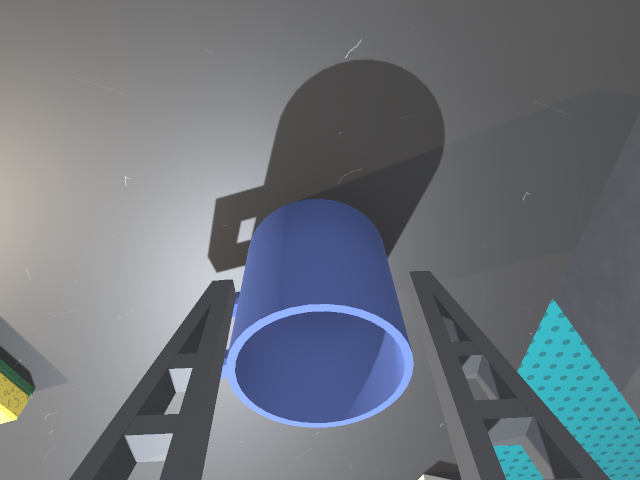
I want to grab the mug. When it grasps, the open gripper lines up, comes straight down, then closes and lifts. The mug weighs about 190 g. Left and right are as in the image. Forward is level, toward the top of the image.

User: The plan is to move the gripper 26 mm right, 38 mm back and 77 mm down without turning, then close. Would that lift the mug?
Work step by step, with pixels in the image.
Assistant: Open fingertips: (328, 237) and (422, 233)
Their height above the table: 37 mm
Way in: a finger hits the mug at (320, 303).
Answer: No

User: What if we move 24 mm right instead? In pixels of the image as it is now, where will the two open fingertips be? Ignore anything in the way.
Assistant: (334, 285) and (507, 277)

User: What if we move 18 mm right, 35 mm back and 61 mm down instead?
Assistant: (309, 254) and (411, 249)
